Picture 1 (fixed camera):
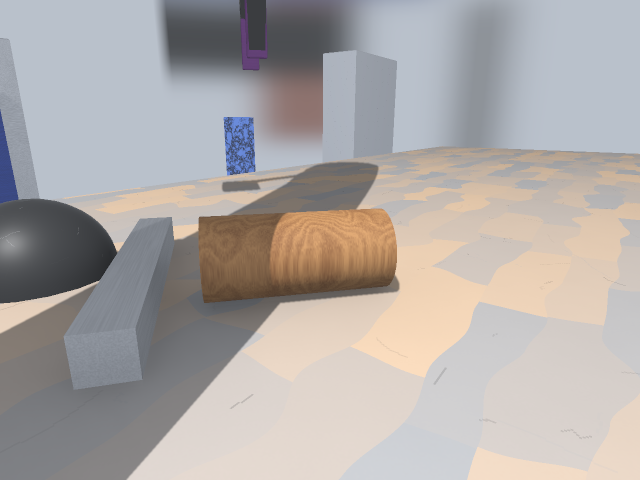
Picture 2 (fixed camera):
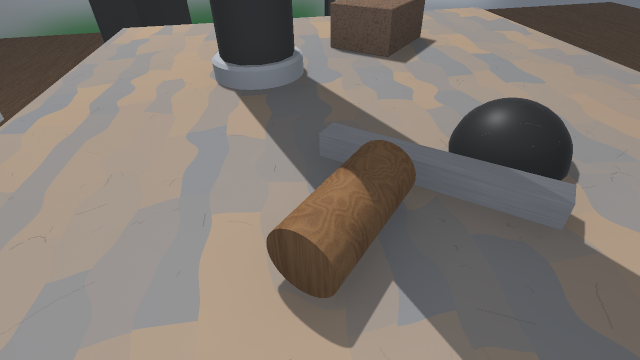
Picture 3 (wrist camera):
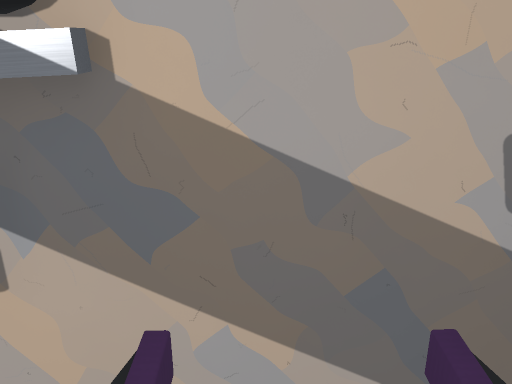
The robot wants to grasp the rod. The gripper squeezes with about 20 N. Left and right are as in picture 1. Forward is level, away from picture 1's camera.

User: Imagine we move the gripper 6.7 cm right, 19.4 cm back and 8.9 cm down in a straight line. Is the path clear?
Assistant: No.
